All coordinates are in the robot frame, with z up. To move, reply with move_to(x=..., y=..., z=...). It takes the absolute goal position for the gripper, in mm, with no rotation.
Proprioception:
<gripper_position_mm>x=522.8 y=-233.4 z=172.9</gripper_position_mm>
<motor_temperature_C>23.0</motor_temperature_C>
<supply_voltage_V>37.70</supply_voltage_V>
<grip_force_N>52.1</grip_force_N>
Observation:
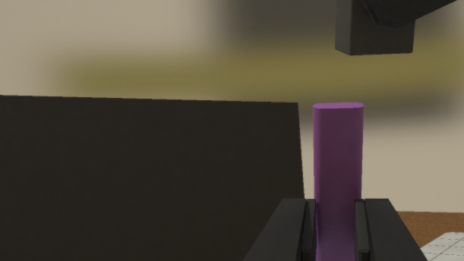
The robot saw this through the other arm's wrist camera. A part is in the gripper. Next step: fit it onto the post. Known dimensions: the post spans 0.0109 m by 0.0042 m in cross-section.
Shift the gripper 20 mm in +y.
move_to(x=522.8, y=-213.4, z=172.9)
